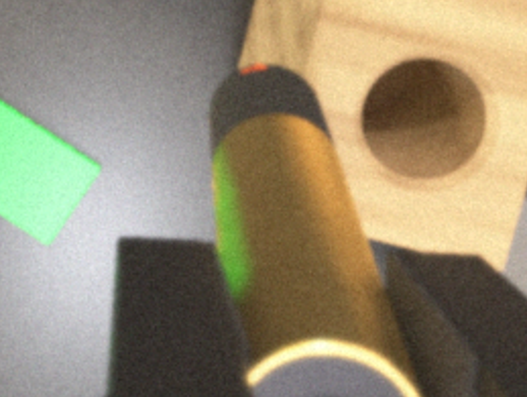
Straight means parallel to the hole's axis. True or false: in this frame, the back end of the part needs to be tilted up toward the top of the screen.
True
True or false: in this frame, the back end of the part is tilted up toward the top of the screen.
False
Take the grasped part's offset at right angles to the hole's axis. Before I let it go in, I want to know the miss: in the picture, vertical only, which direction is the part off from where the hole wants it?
Up
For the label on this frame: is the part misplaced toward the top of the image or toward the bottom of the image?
Top
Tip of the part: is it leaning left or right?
Right.
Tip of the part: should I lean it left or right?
Left.
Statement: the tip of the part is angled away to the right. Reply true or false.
true
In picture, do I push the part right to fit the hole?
Yes
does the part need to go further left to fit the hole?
no
